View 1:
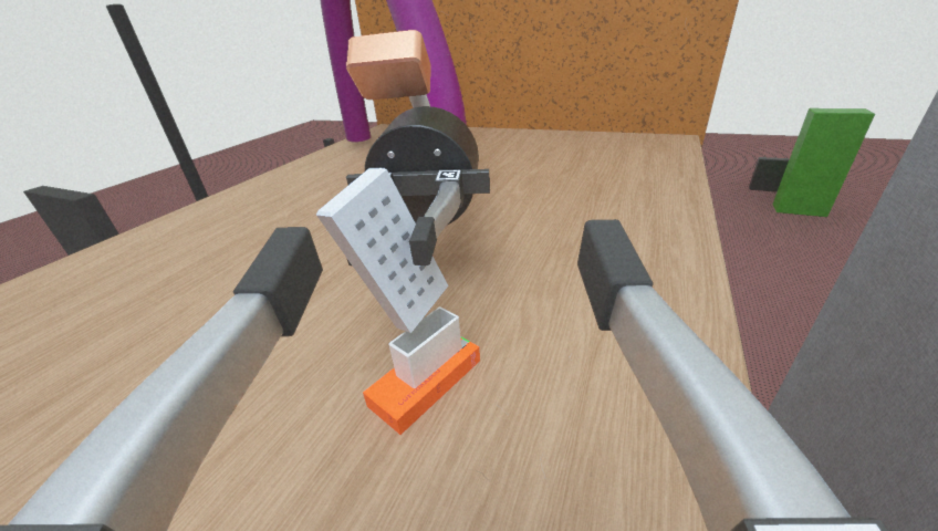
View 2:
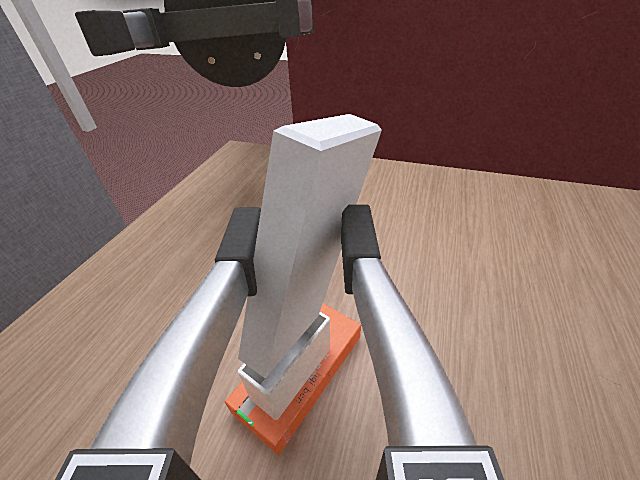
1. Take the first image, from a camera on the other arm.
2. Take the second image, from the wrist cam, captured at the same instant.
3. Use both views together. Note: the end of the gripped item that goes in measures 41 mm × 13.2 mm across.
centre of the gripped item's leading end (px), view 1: (424, 307)
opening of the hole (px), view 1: (424, 329)
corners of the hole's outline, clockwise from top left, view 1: (391, 343), (439, 308), (456, 316), (408, 354)
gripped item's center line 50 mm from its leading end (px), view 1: (388, 250)
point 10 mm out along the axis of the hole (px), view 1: (422, 317)
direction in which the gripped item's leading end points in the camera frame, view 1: [0.34, 0.73, 0.60]
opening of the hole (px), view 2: (286, 342)
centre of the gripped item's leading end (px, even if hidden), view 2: (281, 337)
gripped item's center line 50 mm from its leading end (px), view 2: (306, 244)
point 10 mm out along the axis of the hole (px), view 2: (284, 331)
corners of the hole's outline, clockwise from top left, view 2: (301, 304), (326, 318), (267, 390), (241, 370)
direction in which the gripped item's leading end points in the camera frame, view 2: [-0.23, 0.81, 0.54]
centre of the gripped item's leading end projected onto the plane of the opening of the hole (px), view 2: (285, 353)
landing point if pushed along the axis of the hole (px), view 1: (426, 324)
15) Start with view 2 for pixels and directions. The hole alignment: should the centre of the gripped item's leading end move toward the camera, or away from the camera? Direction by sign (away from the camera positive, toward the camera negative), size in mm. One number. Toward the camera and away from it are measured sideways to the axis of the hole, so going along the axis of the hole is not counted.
+5
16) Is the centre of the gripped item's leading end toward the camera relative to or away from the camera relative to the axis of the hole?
toward
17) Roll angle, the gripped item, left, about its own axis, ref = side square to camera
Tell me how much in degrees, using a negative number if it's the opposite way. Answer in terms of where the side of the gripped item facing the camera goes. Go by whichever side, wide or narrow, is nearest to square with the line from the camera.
+24
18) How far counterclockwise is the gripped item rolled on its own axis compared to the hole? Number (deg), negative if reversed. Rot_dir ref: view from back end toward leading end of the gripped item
+5
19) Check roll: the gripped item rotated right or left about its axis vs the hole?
right
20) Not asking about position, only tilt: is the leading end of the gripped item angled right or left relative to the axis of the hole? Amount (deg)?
left, 17 deg
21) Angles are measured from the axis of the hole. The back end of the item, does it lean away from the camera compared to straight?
Yes
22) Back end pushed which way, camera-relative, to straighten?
Toward the camera.
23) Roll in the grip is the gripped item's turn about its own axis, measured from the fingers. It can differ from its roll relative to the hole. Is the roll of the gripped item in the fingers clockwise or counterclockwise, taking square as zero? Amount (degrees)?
clockwise, 30 deg
